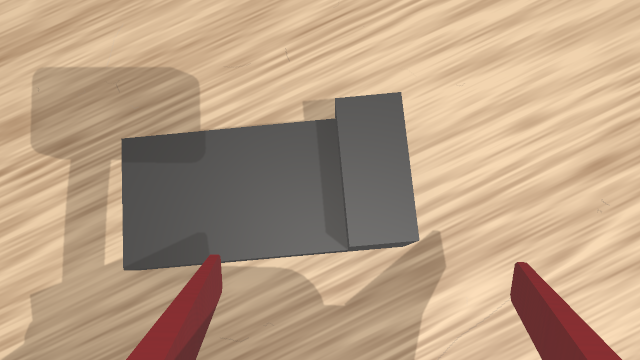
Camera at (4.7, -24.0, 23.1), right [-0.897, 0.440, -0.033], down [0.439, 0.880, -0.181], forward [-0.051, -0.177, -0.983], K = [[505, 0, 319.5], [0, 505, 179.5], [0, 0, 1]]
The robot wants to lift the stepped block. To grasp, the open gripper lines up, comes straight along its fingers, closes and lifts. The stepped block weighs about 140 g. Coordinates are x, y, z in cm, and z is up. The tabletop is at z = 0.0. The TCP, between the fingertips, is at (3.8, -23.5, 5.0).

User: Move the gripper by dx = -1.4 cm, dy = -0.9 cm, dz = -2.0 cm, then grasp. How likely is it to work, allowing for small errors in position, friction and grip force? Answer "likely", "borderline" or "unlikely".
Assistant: likely

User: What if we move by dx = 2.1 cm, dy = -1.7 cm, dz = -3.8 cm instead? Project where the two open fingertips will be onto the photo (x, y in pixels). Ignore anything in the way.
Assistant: (182, 257) and (419, 263)

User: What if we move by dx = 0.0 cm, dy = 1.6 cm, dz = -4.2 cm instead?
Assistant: (259, 306) and (497, 313)

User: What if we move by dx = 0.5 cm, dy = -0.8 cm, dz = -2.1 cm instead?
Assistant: (213, 260) and (472, 267)
